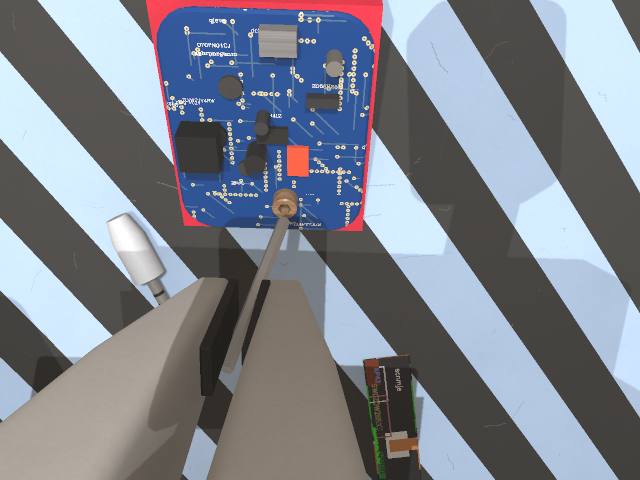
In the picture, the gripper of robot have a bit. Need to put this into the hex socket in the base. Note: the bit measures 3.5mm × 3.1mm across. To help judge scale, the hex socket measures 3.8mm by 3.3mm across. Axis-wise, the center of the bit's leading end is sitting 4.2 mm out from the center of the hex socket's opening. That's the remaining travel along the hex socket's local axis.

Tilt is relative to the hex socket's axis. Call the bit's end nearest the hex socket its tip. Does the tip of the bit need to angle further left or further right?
Further left
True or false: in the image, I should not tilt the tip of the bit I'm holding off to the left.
False
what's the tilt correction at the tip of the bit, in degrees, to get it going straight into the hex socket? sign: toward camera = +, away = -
-12°
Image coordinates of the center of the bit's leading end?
[284, 220]
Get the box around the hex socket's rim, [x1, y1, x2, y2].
[278, 204, 290, 214]
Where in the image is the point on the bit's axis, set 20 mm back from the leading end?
[261, 277]
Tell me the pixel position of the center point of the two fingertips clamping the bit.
[250, 298]
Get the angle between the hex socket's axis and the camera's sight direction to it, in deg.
38
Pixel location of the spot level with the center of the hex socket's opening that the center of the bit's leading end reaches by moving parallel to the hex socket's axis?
[285, 210]
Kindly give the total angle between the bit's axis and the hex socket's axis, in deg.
16
